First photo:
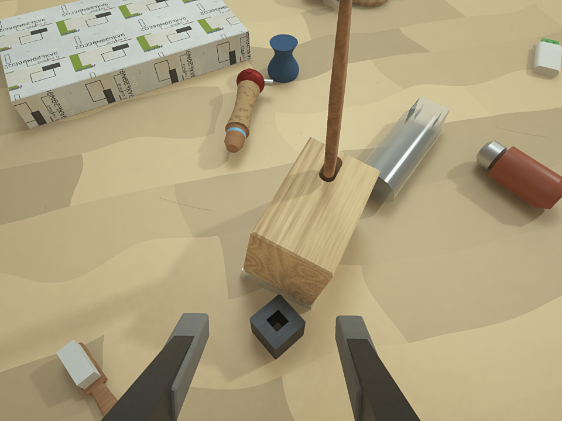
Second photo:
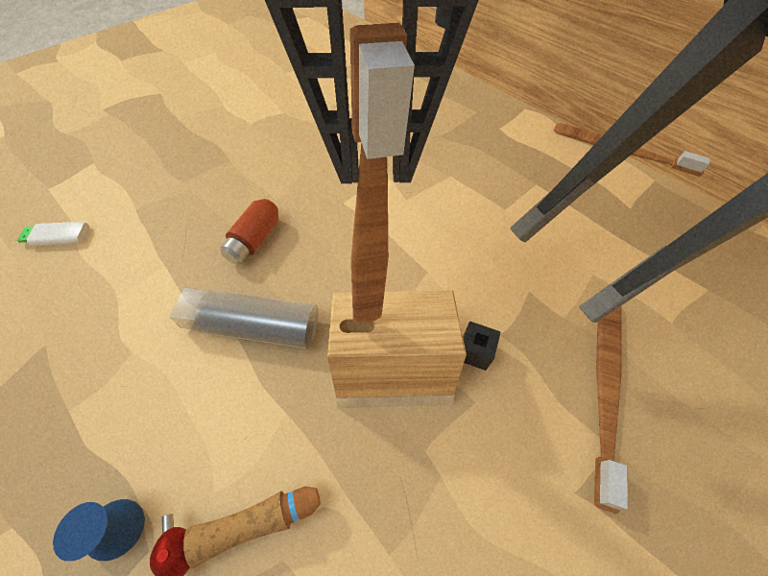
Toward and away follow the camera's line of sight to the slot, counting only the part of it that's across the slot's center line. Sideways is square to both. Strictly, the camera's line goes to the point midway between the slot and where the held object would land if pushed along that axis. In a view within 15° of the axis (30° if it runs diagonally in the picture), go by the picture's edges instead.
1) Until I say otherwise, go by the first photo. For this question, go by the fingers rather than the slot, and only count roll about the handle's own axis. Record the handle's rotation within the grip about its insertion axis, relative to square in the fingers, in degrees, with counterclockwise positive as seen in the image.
+12.6°
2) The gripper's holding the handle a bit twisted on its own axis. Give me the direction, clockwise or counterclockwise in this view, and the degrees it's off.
Counterclockwise, 12.6°
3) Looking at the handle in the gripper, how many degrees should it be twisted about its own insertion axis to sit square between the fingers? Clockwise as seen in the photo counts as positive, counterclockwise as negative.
12.6°
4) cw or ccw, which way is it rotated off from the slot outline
ccw
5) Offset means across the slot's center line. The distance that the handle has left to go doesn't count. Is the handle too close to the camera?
Yes.
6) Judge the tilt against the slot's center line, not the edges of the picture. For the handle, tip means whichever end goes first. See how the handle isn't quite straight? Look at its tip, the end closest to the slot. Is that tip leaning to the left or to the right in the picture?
Right
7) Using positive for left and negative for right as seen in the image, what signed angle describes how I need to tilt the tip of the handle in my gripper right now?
11.7°
